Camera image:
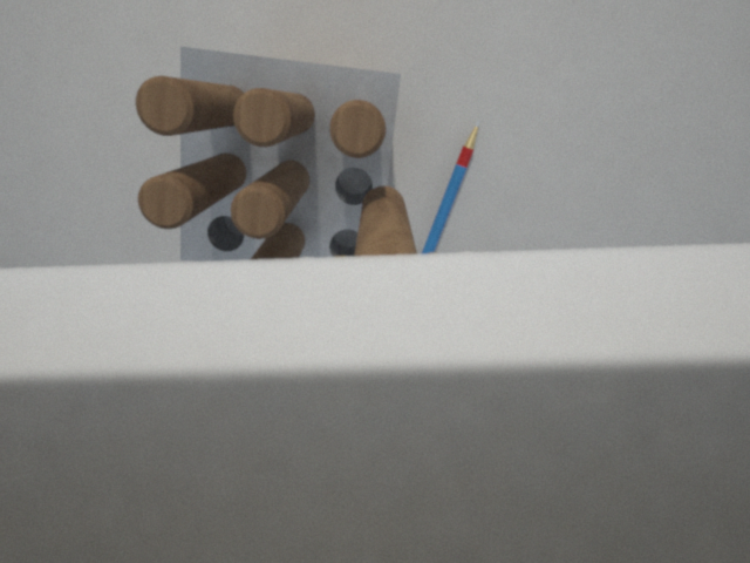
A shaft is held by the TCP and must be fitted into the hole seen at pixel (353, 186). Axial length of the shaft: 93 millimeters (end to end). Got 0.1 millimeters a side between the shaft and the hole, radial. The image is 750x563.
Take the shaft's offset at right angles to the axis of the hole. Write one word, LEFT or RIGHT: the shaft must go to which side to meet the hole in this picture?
LEFT
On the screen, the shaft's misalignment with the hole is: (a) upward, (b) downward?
(b) downward
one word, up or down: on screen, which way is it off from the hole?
down
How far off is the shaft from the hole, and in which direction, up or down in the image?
2 mm down
